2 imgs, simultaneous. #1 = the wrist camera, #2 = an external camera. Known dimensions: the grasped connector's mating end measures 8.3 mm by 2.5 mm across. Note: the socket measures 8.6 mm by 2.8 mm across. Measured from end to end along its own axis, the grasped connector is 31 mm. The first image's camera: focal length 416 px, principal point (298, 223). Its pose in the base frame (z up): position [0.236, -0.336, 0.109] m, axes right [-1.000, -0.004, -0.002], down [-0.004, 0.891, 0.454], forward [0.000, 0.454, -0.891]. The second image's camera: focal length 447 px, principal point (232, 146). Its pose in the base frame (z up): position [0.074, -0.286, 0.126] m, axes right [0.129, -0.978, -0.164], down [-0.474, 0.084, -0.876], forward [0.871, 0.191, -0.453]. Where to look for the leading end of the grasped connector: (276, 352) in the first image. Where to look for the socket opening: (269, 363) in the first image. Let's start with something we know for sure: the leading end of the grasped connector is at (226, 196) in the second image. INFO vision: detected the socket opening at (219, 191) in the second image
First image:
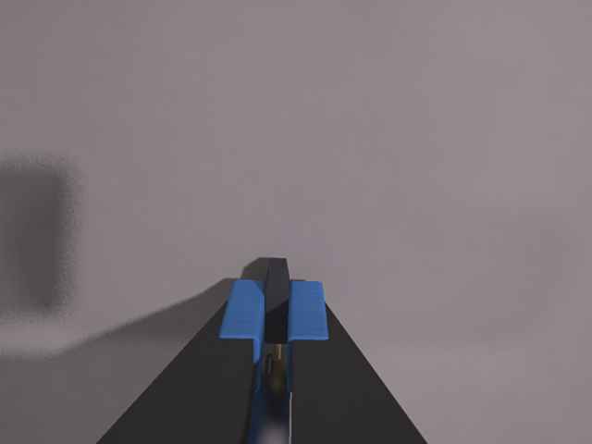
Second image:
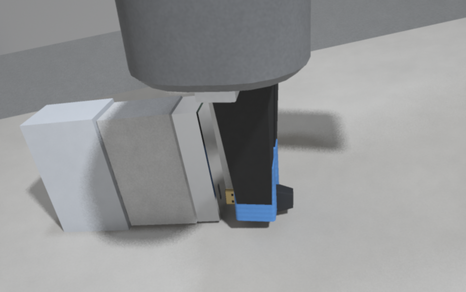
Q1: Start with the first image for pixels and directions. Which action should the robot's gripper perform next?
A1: Tilt the grasped connector's rear end 5° toward the camera, pivoting on its leading end. Move the grasped connector 0.2 cm left and 0.2 cm toward the camera. Then guide it straight in.
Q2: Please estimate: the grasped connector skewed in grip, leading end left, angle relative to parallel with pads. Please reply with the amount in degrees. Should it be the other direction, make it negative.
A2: 0
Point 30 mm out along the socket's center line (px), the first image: (270, 283)
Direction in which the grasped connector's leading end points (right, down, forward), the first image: [-0.03, 0.93, 0.37]
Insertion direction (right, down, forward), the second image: [-0.97, 0.07, 0.22]
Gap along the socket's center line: 0.3 cm
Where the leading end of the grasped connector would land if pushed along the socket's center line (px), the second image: (219, 196)
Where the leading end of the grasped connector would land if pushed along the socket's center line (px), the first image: (276, 359)
